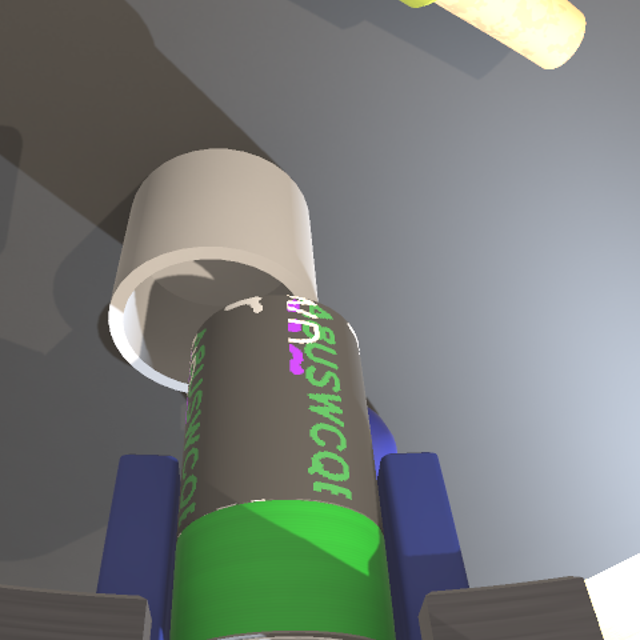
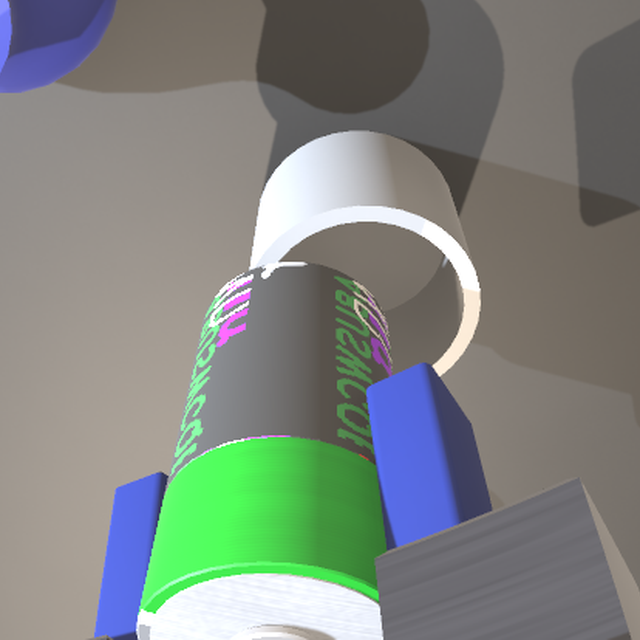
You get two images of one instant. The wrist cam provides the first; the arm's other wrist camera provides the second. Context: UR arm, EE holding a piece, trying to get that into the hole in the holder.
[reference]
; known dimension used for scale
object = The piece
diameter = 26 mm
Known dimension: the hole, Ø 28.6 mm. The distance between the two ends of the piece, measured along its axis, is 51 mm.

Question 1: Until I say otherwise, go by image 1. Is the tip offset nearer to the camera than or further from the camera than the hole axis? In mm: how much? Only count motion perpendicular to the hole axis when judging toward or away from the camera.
Further, 2 mm
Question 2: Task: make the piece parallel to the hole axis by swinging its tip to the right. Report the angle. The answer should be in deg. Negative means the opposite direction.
0.0
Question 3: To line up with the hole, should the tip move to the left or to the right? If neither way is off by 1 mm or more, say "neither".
Left
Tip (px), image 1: (275, 354)
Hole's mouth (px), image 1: (213, 329)
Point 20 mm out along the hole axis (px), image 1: (208, 432)
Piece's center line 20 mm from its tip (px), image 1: (278, 461)
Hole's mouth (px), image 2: (363, 312)
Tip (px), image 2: (294, 341)
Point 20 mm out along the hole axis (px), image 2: (369, 404)
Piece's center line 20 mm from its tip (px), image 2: (289, 438)
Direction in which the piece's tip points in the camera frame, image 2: [0.07, -0.41, 0.91]
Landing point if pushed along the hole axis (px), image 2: (295, 327)
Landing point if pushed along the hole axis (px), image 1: (274, 339)
